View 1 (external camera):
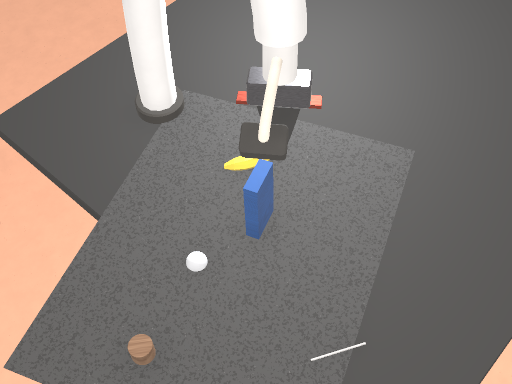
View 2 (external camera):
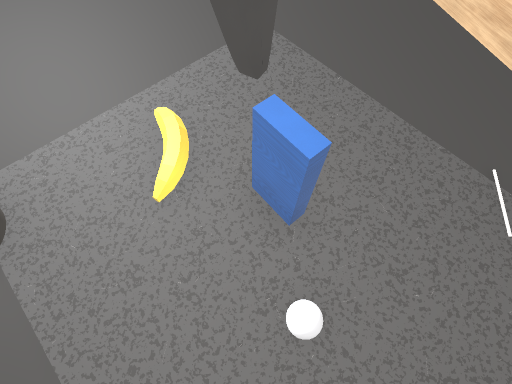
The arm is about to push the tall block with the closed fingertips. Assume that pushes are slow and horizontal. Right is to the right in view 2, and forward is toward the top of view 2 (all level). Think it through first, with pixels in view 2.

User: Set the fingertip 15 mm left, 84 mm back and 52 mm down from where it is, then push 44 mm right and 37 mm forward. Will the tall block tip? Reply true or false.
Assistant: Center of mass: [282, 169]
Path: [233, 199] to [286, 160]
The push is 76 mm up, and the edge of the base is 11 mm past the center of mass.
Tipping takes table friction over about 0.1, and most tables have more.
Answer: true
